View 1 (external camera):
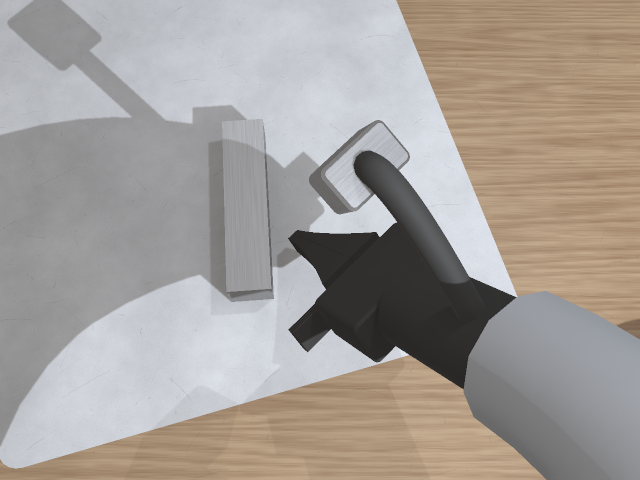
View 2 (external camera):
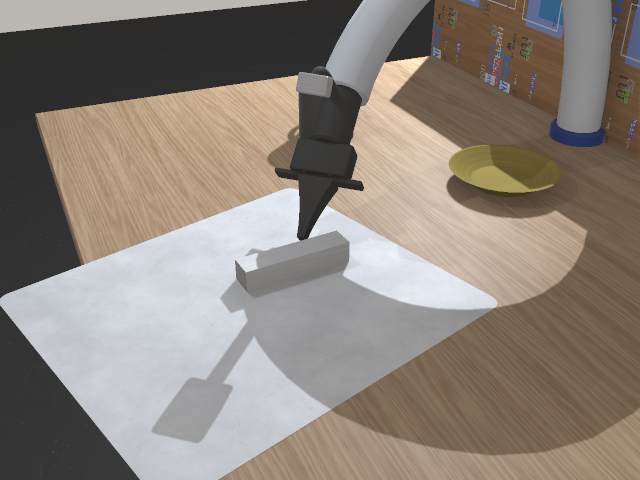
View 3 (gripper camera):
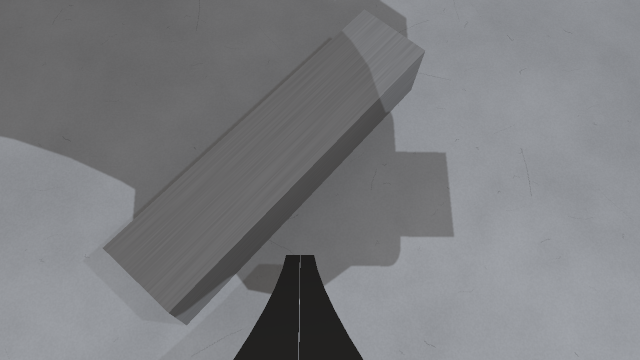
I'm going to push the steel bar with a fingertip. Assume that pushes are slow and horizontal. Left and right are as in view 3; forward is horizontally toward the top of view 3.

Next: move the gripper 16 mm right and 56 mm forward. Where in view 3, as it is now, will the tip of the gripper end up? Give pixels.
(341, 131)

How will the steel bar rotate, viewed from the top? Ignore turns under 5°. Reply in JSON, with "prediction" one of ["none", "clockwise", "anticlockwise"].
{"prediction": "anticlockwise"}

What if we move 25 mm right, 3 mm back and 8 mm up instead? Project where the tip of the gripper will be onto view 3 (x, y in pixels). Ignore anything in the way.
(374, 273)
